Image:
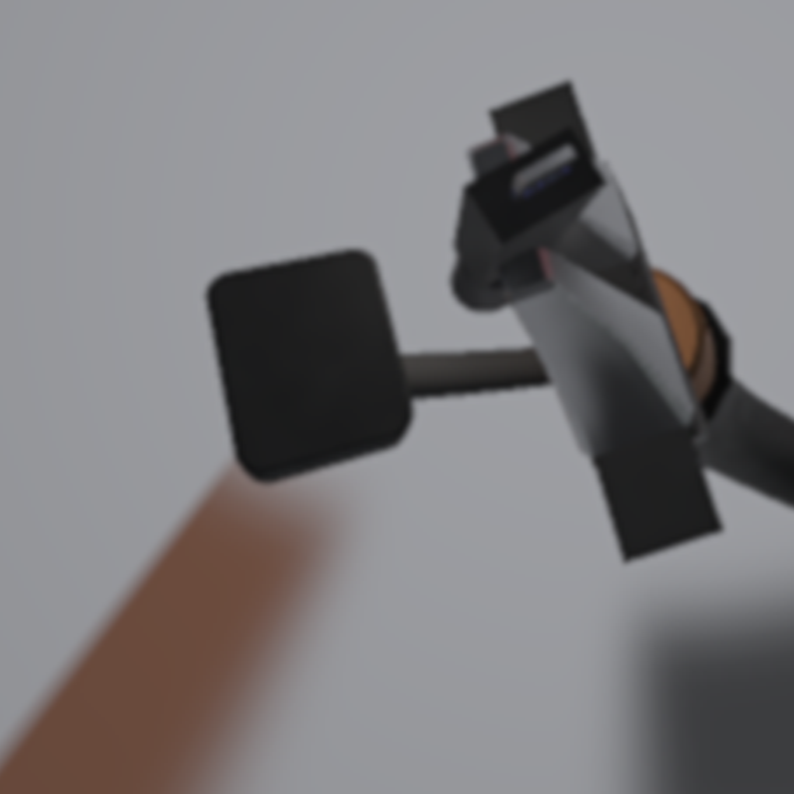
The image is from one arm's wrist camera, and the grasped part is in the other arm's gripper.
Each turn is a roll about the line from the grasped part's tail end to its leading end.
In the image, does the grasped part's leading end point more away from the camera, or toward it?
Toward
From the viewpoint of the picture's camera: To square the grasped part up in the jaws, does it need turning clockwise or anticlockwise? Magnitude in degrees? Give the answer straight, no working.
Clockwise, 18°
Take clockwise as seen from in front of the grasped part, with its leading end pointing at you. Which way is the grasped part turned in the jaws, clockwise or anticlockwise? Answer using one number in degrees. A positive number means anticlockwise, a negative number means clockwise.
18
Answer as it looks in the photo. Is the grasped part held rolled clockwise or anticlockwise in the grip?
Anticlockwise
